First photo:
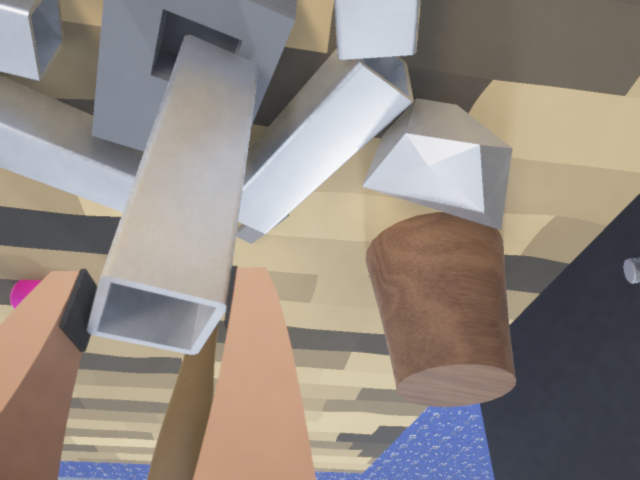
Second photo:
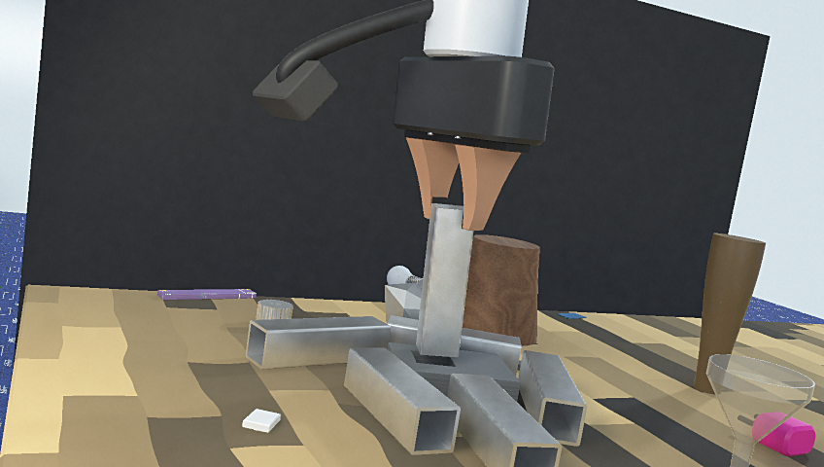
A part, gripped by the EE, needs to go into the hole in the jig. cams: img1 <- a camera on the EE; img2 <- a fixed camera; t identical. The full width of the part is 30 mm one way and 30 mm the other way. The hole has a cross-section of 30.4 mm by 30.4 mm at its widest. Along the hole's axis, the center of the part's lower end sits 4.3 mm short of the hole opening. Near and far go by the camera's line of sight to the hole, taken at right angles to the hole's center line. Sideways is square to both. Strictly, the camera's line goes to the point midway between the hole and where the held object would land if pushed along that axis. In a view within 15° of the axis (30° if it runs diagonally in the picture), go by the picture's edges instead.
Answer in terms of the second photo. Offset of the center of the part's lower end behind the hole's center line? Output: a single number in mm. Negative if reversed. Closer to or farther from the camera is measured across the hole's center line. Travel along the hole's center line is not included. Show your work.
The second photo: tip at [436, 350], hole at [433, 358]
The first photo: tip at [212, 80], hole at [195, 58]
Let g be the gap along the axis, d the offset away from the second photo's camera, and s the offset to the right in the second photo
s ≈ 1.9 mm
In the second photo it looks 6.8 mm out along the axis: 0.96 g + 0.28 d = 6.8
In the first photo it looks 9.0 mm across the axis (right is positive): 0.98 d - 0.2 s = 9.0
Solving: g = 4.3 mm, d = 9.6 mm
So: 9.6
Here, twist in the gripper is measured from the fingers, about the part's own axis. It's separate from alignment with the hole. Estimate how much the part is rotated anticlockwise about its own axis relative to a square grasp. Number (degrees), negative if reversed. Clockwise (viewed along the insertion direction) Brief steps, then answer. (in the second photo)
Across its tip, its midline runs from [417, 348] to [455, 351]
Square in the fingers, that would run from [421, 351] to [452, 348]
So it's rolled about 27° clockwise
So: -27
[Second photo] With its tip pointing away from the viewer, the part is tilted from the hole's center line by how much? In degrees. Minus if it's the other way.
1
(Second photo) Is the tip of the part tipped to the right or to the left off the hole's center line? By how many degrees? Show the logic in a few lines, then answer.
Tip at [436, 350]
50 mm back along its center line: [444, 287]
If it were straight, that would be at [447, 287]
The difference has a component of 3.1 px to the left
At about 1.31 px/mm, that's 3.1 / 1.31 = 2.4 mm
Its rear end leans asin(2.4 / 50) = 3° that way, so its tip points to the right
So: 3 deg right
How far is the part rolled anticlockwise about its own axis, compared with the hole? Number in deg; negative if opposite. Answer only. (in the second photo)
-2
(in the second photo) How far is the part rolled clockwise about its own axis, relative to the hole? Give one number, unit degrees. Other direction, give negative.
2
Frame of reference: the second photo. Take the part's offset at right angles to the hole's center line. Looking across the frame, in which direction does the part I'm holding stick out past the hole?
To the right.
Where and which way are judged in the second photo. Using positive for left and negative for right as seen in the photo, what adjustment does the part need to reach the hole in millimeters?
+1.9 mm
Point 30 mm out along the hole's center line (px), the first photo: [181, 104]
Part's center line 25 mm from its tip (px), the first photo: [203, 117]
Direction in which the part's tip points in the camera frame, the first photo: [-0.01, -0.76, 0.65]
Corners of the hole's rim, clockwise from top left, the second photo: [410, 350], [448, 354], [456, 366], [416, 362]
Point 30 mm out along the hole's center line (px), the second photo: [439, 320]
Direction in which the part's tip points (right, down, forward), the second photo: [-0.11, 0.98, 0.14]
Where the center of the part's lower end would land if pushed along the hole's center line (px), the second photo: [436, 355]
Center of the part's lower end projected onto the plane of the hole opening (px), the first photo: [214, 74]
